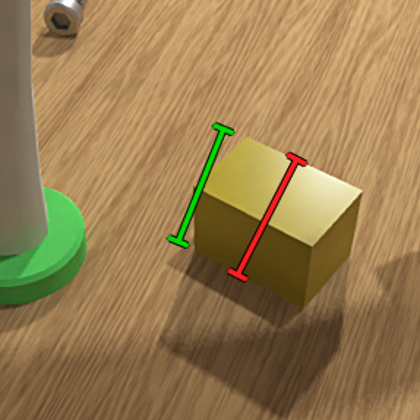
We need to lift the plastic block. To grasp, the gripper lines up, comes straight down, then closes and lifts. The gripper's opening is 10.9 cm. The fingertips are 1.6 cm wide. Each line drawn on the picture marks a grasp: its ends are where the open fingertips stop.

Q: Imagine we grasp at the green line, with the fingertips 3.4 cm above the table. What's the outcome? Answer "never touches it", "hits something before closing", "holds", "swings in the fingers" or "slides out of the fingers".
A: slides out of the fingers
